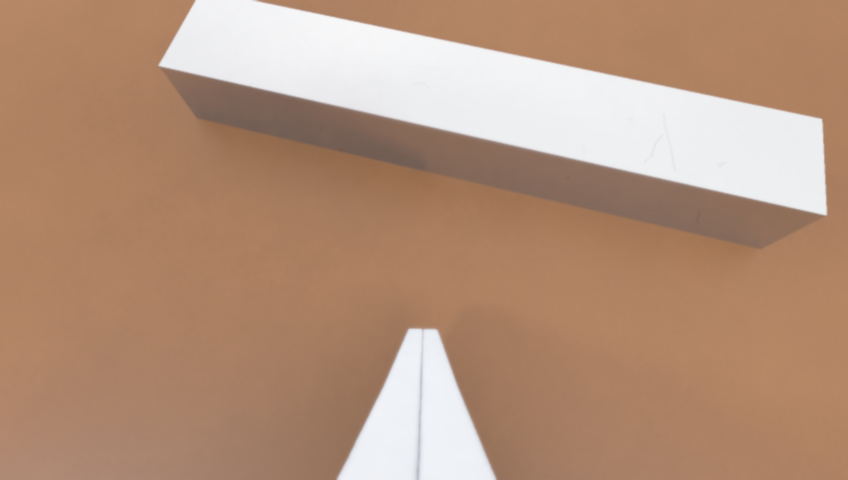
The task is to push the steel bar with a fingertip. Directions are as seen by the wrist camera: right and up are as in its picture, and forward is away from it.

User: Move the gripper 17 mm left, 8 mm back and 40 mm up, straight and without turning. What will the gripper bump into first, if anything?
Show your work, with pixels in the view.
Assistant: Path of the gripper's tip: [422, 352] to [326, 142]
Height above the table: 8 mm to 29 mm
Nothing is in the way.
Answer: Nothing
